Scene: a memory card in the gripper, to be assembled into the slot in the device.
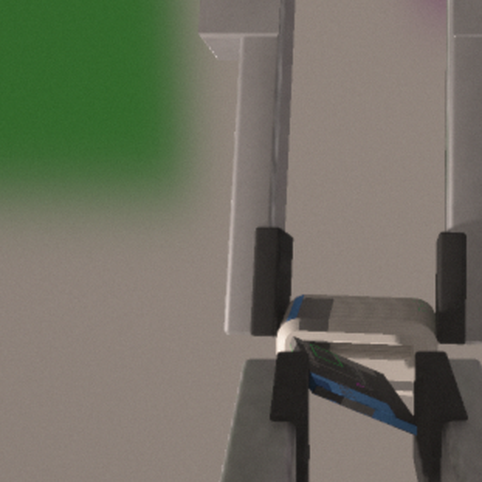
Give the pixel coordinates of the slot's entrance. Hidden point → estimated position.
(358, 350)
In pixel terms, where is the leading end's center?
(336, 358)
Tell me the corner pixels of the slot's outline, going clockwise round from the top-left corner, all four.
(306, 341), (411, 346), (411, 358), (306, 354)
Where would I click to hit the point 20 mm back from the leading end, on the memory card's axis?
(354, 389)
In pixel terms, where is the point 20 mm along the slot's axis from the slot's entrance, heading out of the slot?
(352, 388)
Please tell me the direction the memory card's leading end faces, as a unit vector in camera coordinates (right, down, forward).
[-0.17, -0.08, 0.98]
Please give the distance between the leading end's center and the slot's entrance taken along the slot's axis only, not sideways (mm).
4.7 mm
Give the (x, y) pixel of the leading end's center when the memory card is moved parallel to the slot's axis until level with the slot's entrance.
(338, 350)
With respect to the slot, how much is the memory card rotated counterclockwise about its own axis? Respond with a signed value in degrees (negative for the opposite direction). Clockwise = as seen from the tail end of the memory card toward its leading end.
-26
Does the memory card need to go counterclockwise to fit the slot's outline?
Yes
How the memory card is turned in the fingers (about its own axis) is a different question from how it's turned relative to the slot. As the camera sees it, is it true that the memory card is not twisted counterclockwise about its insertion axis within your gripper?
Yes
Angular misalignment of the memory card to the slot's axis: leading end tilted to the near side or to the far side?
Far side
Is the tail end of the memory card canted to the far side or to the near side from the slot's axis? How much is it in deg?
Near side, 8 degrees
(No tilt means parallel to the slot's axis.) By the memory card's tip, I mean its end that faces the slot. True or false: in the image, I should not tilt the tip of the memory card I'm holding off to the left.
True
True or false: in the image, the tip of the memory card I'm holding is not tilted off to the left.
False
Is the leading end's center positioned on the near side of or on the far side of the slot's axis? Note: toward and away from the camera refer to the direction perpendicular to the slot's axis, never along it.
Far side
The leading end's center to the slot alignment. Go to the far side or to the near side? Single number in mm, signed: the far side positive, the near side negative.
-1.1
